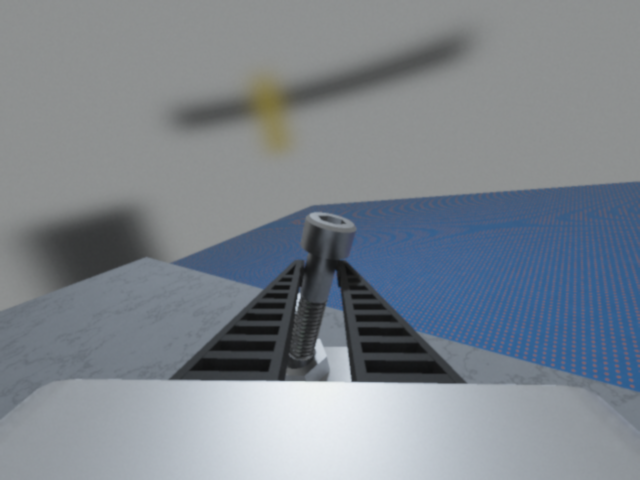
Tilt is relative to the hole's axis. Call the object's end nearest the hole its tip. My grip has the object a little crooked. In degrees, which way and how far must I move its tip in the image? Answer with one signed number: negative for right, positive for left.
-23°

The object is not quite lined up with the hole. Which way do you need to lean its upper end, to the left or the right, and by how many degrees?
To the left, 23°

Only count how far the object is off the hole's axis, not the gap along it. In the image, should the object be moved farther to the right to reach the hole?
No

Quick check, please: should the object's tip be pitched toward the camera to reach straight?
Yes

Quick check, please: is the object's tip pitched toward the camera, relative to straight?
No
